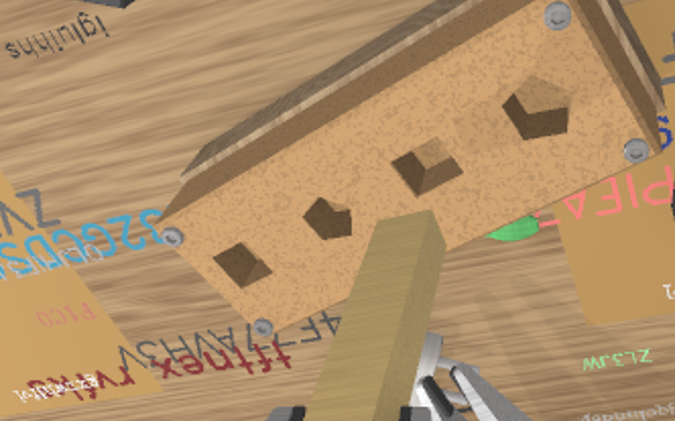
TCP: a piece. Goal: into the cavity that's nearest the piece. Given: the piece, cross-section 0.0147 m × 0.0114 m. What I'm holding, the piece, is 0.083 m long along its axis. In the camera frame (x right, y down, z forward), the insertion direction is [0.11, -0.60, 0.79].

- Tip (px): [412, 232]
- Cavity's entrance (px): [427, 168]
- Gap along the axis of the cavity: 34.7 mm
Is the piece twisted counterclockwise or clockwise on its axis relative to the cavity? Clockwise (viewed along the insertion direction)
Clockwise
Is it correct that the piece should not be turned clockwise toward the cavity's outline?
Yes
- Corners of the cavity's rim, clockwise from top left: [390, 163], [437, 137], [464, 173], [417, 197]
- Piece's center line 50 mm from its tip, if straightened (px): [369, 373]
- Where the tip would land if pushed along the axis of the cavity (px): [433, 163]
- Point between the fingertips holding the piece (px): [354, 413]
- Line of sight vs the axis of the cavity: 32°
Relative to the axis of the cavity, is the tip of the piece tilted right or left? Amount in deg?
0°
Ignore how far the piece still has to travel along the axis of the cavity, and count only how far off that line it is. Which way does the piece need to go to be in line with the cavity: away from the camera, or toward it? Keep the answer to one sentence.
It needs to go away from the camera.
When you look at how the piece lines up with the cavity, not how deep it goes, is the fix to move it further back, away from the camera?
Yes
